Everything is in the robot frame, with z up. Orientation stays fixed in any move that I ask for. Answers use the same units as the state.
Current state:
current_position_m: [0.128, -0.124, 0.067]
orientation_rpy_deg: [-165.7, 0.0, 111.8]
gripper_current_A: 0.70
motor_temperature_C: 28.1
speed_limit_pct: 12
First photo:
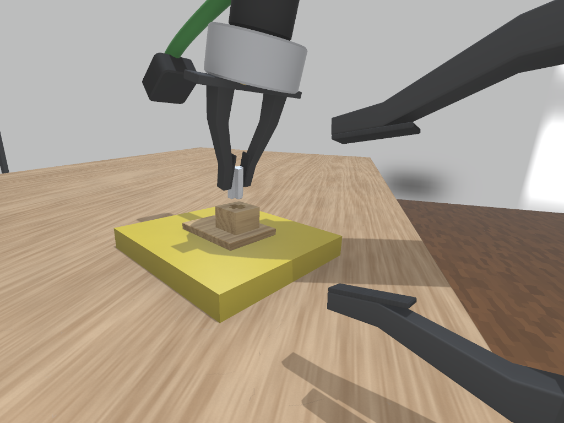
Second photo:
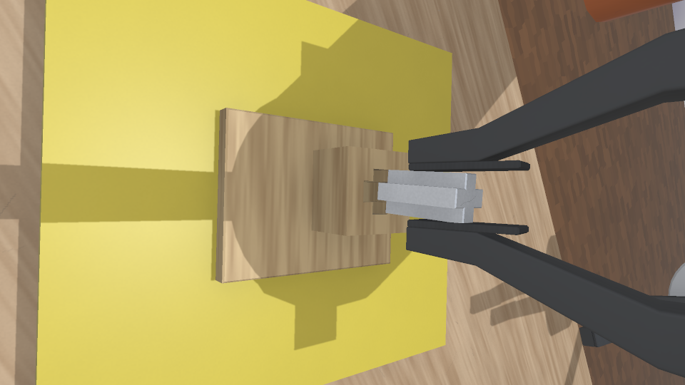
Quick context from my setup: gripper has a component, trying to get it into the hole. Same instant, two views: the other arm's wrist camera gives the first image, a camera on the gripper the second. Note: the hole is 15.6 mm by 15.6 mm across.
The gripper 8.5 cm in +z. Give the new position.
[0.128, -0.124, 0.152]
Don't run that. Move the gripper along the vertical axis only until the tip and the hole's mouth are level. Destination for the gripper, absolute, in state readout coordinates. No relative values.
[0.128, -0.124, 0.058]
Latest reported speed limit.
12%
